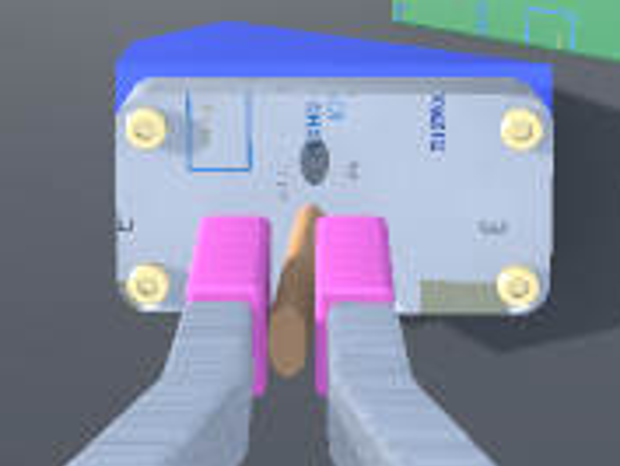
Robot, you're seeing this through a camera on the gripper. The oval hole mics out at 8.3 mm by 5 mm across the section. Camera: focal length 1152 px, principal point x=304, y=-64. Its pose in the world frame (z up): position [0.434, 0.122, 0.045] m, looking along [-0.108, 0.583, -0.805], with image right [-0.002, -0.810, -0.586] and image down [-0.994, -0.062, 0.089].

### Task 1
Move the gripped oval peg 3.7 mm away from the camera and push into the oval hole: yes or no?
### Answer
No. Tilt the gripped oval peg's rear end 5 degrees right and 3 degrees toward the camera, pivoting on its tip. Then make that move, and push it straight in.

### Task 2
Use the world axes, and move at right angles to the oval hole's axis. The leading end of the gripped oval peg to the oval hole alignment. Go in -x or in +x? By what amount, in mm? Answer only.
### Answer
3.7 mm -x

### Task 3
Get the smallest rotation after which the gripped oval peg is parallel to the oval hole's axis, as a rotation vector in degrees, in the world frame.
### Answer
[5, 2, 2]

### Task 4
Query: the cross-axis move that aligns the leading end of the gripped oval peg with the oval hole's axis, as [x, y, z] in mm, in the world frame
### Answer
[-3.7, -0.1, -0.1]

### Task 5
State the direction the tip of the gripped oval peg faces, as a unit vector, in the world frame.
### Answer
[0.05, 0.50, -0.86]

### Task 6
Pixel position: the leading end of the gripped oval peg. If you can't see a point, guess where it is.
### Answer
x=311, y=231

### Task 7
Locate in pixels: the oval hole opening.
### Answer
x=315, y=161

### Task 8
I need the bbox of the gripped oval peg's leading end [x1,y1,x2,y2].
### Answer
[294, 203, 329, 260]

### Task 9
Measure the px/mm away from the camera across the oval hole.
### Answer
5.8

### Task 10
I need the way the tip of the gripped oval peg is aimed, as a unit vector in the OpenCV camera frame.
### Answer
[0.10, -0.15, 0.98]

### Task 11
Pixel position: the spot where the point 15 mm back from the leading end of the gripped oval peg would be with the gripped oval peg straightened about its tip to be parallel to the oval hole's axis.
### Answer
x=310, y=278

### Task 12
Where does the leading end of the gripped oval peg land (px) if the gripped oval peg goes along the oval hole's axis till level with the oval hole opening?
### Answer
x=314, y=139
